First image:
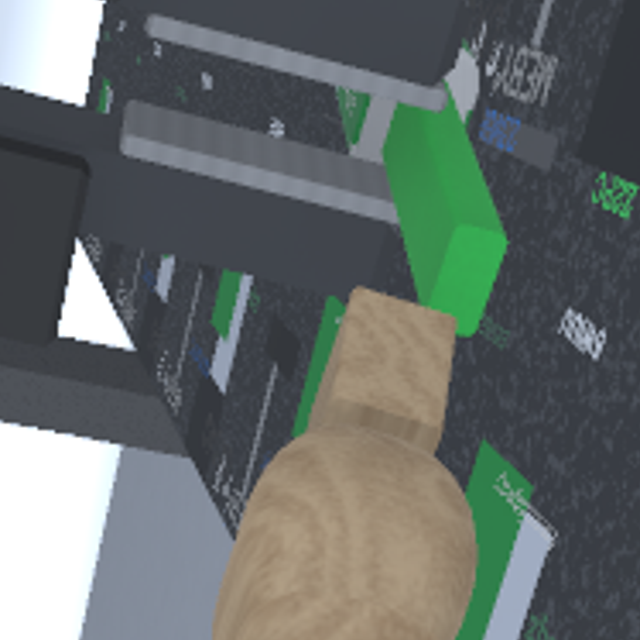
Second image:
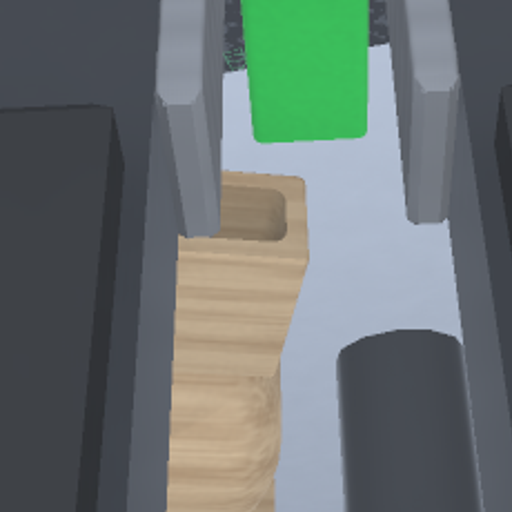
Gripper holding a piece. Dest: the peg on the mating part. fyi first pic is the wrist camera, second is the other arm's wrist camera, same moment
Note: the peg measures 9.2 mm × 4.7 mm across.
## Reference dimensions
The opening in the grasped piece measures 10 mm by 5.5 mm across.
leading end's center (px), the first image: (382, 366)
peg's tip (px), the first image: (465, 281)
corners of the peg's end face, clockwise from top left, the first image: (456, 222), (510, 236), (473, 338), (421, 326)
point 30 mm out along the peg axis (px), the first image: (516, 444)
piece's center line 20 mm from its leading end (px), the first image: (355, 516)
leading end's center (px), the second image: (225, 211)
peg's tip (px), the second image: (309, 116)
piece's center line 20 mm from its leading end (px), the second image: (190, 358)
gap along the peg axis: 4 mm
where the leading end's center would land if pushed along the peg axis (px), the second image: (221, 179)
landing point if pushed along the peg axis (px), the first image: (377, 344)

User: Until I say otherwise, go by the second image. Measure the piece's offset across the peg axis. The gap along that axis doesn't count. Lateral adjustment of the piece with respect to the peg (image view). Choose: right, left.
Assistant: Right

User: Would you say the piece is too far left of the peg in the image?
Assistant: Yes

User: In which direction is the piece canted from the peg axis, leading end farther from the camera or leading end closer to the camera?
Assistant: farther

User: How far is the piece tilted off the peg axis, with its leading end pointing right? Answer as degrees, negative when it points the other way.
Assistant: 13

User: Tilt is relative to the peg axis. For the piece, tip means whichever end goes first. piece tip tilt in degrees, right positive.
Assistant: 13

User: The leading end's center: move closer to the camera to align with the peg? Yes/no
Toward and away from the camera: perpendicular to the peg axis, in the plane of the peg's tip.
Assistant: no

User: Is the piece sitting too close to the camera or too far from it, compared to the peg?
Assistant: Too close

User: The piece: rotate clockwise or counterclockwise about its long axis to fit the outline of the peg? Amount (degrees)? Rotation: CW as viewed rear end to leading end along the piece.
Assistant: 0°

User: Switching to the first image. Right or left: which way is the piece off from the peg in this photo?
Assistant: It's off to the left.

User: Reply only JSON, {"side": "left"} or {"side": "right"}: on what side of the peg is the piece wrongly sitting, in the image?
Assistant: {"side": "left"}
